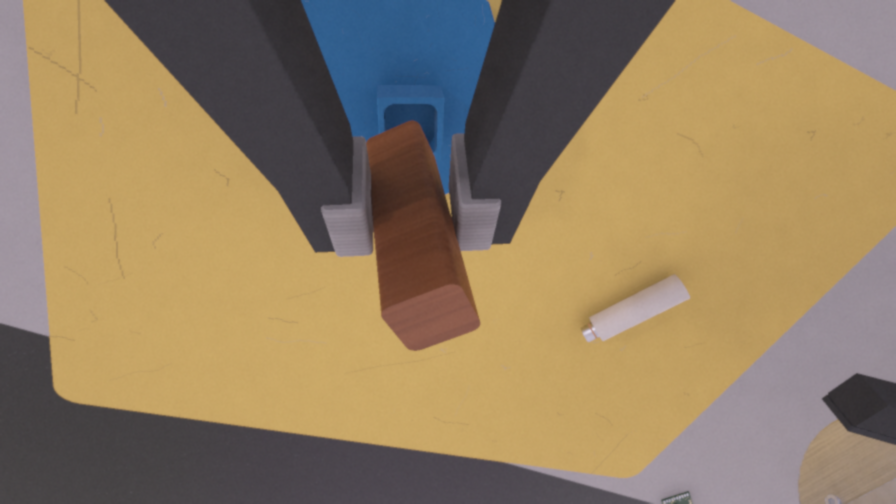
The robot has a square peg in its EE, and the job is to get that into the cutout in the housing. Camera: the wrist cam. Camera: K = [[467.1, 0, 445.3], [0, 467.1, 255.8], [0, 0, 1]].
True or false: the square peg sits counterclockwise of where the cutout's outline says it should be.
True.
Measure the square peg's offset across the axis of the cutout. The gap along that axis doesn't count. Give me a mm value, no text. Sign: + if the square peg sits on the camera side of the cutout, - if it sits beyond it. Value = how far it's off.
5
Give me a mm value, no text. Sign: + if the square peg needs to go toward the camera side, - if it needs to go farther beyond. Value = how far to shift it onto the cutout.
-5
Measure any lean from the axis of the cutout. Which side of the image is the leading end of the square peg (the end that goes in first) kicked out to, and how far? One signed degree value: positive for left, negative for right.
3°
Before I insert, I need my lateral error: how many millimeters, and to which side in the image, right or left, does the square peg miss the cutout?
3 mm, left
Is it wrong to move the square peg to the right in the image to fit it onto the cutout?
No
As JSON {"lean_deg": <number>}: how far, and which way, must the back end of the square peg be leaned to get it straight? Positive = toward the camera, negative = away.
{"lean_deg": 10}
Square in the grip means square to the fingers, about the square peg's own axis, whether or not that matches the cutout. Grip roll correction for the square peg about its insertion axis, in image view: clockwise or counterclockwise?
clockwise
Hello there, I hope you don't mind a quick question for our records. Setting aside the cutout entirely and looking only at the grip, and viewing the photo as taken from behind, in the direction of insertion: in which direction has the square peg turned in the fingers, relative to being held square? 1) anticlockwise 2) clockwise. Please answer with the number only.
1
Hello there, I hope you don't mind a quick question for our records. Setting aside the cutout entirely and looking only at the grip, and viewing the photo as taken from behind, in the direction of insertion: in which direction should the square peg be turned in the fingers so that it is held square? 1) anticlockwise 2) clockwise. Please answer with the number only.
2
